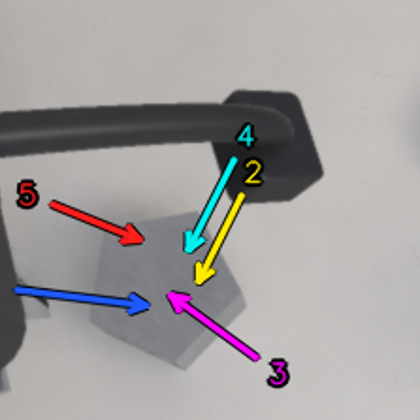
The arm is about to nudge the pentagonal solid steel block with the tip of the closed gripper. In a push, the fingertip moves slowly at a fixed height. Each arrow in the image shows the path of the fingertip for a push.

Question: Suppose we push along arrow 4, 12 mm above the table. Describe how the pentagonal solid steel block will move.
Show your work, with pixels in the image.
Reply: The push goes from (234, 159) to (188, 249).
In the image, it goes mostly down.
The center of mass is at (167, 290).
The push's line passes through the center of mass.
Pushing down, through the center of mass, slides it with almost no turn.
Answer: It slides along with almost no turn.
